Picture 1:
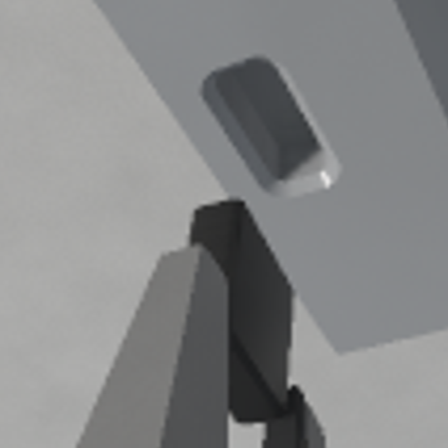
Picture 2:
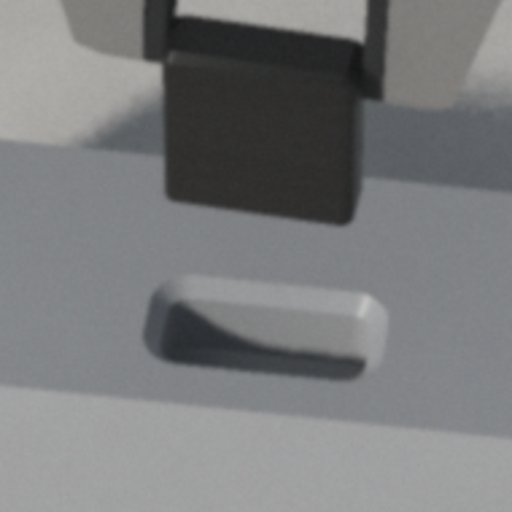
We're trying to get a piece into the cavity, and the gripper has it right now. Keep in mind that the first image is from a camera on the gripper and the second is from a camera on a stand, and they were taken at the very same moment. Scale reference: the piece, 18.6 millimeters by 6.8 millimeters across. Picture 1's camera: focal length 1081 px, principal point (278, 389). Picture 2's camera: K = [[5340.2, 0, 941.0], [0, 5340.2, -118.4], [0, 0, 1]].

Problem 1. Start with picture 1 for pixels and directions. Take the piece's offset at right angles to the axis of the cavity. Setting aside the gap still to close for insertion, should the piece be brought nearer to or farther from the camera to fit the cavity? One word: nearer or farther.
nearer
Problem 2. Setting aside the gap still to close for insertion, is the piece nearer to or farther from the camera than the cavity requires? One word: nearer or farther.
farther
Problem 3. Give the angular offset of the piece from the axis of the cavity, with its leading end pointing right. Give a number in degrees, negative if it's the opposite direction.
0
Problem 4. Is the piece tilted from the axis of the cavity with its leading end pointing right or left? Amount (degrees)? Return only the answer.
0°
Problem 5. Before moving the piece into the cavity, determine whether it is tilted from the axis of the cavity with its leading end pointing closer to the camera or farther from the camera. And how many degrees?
Farther, 1°
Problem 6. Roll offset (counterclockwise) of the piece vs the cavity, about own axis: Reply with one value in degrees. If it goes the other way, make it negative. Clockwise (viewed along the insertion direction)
-4
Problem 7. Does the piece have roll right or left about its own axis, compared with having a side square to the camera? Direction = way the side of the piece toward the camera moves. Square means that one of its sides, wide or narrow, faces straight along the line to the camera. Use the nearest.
Left
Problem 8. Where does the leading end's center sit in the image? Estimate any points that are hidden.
(246, 250)
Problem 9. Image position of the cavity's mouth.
(273, 132)
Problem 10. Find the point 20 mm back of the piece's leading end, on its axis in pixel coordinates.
(231, 376)
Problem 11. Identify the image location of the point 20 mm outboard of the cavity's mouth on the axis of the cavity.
(262, 238)
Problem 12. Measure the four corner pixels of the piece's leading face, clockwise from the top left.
(199, 207), (238, 198), (289, 289), (253, 297)
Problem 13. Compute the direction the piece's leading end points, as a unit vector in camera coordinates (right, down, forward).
[0.07, -0.80, 0.60]
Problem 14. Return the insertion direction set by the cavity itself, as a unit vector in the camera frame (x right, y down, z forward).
[0.06, -0.81, 0.59]
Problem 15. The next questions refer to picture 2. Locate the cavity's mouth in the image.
(266, 328)
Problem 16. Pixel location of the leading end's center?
(264, 195)
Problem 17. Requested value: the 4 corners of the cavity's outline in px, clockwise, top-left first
(170, 285), (374, 306), (363, 371), (156, 350)
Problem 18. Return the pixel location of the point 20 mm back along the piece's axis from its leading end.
(263, 50)
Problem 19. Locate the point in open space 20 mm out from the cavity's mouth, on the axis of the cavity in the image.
(268, 190)
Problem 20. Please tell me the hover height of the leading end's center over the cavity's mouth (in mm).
21 mm
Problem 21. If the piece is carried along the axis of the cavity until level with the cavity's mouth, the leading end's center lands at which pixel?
(261, 343)
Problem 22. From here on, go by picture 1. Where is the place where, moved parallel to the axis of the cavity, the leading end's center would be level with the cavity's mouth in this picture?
(258, 135)
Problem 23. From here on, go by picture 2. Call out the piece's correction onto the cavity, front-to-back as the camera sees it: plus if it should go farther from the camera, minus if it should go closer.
+2 mm
